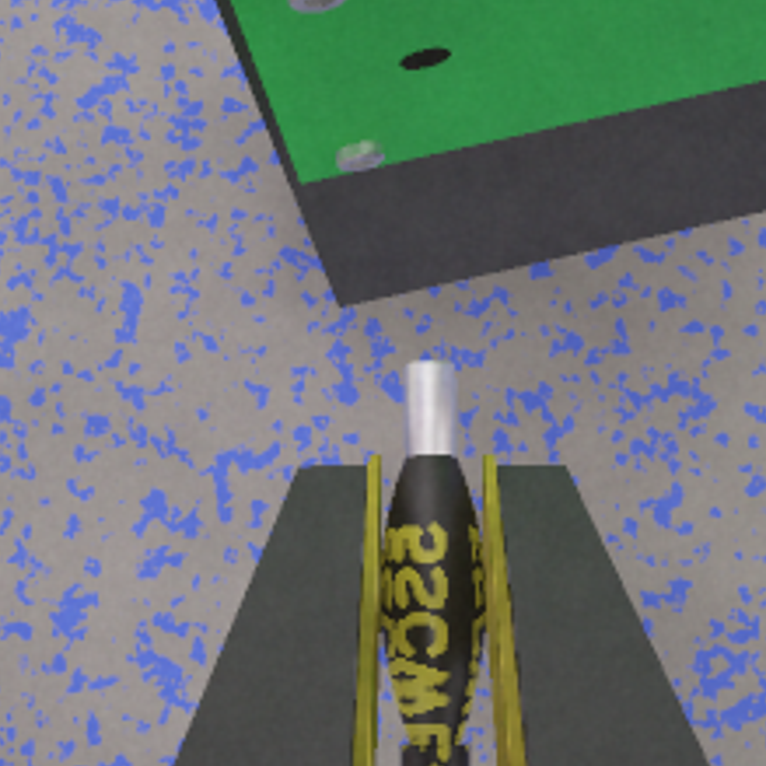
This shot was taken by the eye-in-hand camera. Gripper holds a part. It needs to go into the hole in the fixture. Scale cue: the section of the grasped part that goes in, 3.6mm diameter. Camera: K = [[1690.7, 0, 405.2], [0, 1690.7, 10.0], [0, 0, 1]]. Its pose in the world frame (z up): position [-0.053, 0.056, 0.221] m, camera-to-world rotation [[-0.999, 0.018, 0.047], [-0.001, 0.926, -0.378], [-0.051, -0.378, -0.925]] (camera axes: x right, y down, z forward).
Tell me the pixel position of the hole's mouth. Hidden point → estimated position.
[425, 58]

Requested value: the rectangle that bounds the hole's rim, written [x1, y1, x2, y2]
[399, 47, 450, 69]

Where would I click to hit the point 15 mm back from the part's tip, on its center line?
[433, 589]

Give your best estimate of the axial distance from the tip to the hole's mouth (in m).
0.0211

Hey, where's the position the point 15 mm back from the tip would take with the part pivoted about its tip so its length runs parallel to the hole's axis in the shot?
[478, 583]

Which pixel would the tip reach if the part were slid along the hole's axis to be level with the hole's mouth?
[368, 90]

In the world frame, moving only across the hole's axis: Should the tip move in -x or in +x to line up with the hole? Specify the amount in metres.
0.0044 m -x

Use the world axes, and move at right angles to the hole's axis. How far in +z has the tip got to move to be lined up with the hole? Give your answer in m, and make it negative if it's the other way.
0.0041

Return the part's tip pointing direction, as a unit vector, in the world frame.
[0.01, -1.00, 0.02]

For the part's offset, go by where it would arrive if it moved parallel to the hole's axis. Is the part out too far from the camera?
Yes

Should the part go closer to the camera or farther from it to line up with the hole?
Closer

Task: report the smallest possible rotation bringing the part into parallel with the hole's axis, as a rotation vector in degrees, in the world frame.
[1, 0, 12]

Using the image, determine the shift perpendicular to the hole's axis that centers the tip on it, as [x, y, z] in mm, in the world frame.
[-4.4, -1.0, 4.1]
